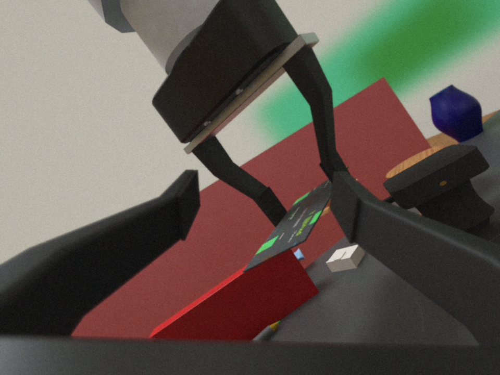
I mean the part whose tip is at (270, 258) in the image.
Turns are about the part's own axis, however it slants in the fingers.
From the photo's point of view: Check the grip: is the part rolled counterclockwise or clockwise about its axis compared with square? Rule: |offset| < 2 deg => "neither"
Counterclockwise

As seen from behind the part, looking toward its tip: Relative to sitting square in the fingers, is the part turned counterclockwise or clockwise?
Clockwise

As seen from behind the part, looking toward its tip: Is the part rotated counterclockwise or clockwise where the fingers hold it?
Clockwise

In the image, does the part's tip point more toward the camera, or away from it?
Toward

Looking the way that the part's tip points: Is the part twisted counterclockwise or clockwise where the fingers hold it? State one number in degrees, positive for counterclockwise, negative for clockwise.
-7.6
